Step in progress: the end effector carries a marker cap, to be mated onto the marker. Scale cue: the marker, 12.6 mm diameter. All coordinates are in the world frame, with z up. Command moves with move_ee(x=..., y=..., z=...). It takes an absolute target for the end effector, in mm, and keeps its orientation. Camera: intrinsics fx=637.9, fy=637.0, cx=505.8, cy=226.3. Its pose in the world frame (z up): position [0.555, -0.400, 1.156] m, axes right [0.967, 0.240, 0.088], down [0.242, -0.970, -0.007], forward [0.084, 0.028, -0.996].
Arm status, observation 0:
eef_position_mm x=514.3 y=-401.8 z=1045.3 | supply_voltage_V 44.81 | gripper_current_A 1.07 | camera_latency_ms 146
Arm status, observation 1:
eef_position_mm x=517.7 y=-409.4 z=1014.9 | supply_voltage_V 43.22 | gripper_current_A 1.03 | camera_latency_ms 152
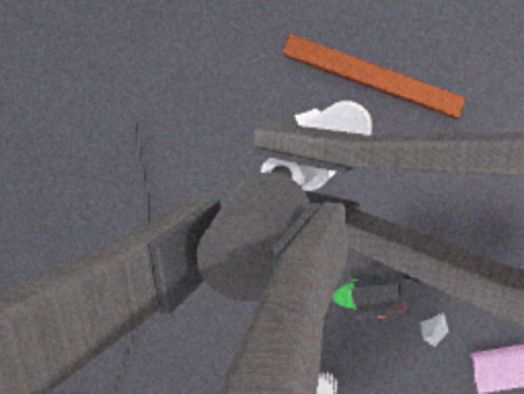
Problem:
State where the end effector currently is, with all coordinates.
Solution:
x=517.7 y=-409.4 z=1014.9
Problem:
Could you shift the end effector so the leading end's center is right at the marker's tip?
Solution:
move_ee(x=510.8, y=-404.8, z=997.5)
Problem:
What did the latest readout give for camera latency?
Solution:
152 ms
